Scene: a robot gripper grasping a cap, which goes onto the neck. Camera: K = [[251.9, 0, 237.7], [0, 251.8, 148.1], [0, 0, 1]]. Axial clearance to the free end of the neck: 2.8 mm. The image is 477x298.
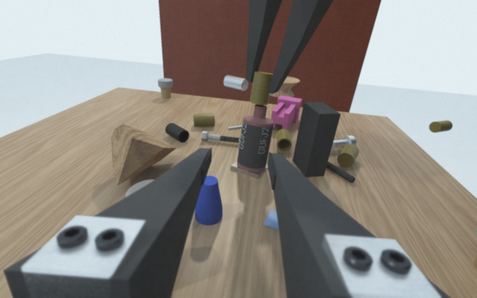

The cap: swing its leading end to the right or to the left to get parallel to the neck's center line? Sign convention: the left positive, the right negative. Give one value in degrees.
0
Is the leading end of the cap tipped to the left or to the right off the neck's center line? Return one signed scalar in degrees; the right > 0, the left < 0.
0
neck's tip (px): (261, 105)
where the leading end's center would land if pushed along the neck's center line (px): (258, 105)
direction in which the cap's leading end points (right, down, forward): [-0.14, 0.92, 0.36]
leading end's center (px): (258, 103)
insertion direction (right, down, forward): [-0.13, 0.92, 0.36]
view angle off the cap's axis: 80 degrees
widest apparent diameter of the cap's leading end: 18 px
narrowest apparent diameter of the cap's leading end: 3 px
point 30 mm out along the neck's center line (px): (265, 76)
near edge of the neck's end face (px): (260, 107)
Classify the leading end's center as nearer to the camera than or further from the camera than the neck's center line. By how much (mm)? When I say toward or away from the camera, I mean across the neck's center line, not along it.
Hard to tell from this view: somewhere between 4.0 mm nearer and 19.0 mm further. I'd look again from closer, or from another side.
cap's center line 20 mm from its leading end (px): (262, 83)
